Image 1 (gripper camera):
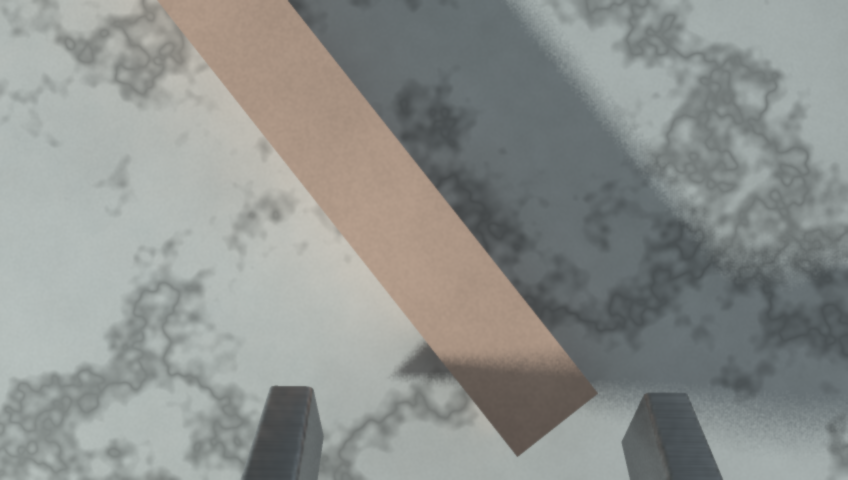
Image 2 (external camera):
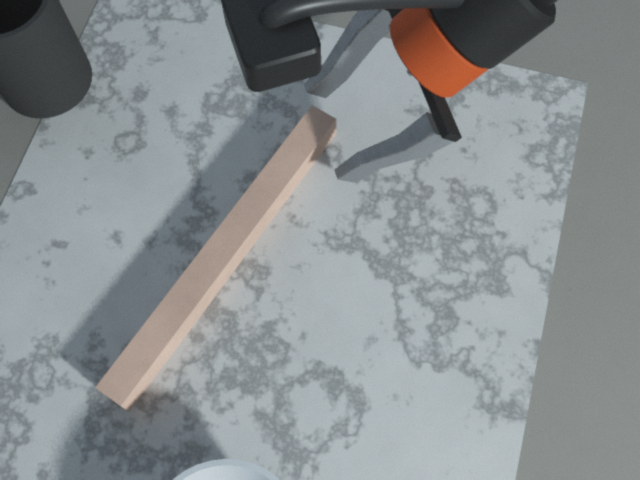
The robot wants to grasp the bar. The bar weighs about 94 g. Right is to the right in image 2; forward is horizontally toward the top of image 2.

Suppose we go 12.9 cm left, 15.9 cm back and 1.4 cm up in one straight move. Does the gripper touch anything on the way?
Yes
